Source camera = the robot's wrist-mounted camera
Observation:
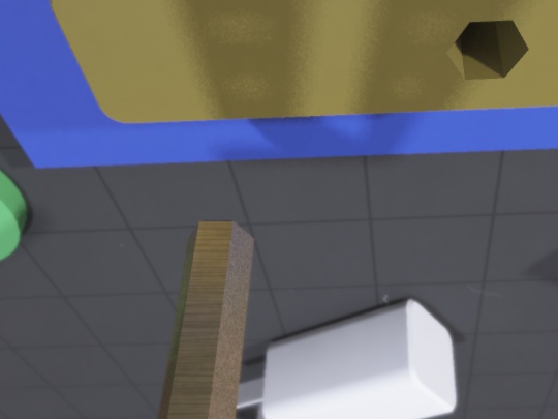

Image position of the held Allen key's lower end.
[221, 235]
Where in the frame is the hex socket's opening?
[487, 51]
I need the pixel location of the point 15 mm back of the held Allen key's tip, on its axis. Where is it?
[208, 329]
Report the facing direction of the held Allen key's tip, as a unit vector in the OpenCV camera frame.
[0.00, -0.84, 0.55]
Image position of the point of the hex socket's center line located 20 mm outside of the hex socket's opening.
[506, 179]
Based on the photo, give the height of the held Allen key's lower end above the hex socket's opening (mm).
9
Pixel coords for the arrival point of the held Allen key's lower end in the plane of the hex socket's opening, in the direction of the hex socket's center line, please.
[228, 185]
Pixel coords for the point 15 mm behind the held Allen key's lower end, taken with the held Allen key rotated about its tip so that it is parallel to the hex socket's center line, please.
[208, 329]
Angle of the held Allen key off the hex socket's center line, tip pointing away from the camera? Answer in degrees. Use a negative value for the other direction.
0
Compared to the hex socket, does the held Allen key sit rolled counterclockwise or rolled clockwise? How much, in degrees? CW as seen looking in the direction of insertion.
3 deg clockwise
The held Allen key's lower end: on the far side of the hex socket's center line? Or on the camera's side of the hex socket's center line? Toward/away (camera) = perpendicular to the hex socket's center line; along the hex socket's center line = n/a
far side
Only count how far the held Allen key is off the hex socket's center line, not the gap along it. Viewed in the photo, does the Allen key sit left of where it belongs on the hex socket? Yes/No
Yes
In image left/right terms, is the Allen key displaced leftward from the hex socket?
Yes
